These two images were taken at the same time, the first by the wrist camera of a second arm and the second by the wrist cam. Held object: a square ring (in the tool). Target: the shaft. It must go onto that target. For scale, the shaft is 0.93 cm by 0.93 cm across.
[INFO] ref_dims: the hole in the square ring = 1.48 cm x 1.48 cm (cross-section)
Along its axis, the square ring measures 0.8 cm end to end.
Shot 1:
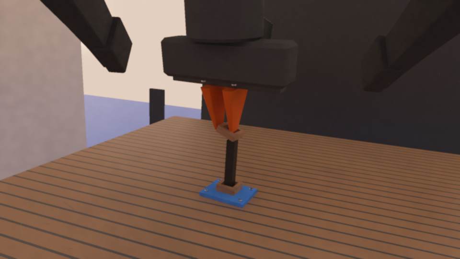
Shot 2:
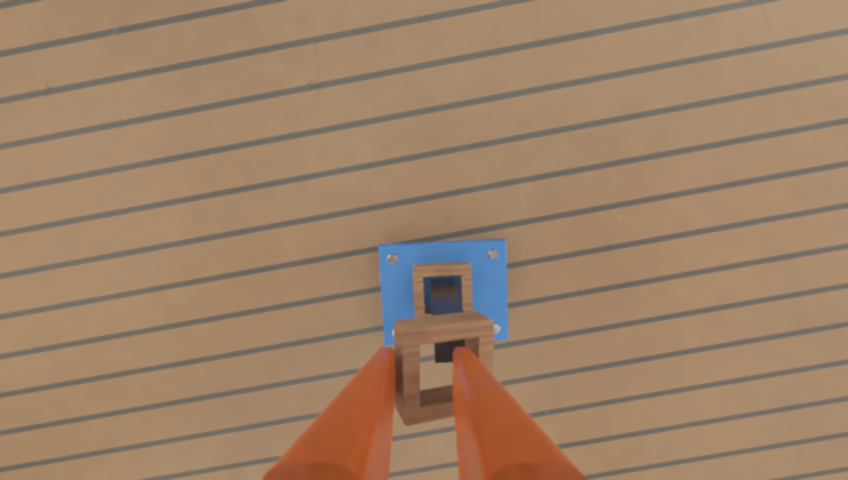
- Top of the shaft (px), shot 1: [232, 139]
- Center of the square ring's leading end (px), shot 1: [229, 134]
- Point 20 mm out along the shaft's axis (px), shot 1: [233, 121]
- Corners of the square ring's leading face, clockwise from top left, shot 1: [215, 131], [225, 127], [242, 137], [232, 142]
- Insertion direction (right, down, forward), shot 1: [-0.06, 0.97, 0.25]
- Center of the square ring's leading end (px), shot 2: [438, 358]
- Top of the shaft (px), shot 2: [452, 345]
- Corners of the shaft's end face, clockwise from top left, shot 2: [433, 329], [469, 327], [470, 361], [435, 363]
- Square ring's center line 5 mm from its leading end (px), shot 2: [445, 367]
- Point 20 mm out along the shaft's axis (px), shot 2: [458, 382]
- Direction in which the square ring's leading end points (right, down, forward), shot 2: [-0.34, -0.11, 0.94]
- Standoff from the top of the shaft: 5.4 mm
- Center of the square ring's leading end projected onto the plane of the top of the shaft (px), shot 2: [437, 350]
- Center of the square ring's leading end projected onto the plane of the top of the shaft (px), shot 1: [228, 139]

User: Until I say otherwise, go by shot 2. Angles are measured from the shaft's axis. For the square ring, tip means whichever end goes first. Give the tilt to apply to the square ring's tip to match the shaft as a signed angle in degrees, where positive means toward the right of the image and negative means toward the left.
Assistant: +20°

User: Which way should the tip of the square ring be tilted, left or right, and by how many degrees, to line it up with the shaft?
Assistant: Right, 20 degrees

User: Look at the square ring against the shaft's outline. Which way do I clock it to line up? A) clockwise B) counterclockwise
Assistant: B

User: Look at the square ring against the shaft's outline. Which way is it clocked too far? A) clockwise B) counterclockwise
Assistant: A

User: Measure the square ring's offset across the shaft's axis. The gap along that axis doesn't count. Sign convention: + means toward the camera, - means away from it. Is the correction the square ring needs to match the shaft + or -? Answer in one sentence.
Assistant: The correction is +.

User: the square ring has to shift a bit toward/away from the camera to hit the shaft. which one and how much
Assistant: toward, 0.7 mm

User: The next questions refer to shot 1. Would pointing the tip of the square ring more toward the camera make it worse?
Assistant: No
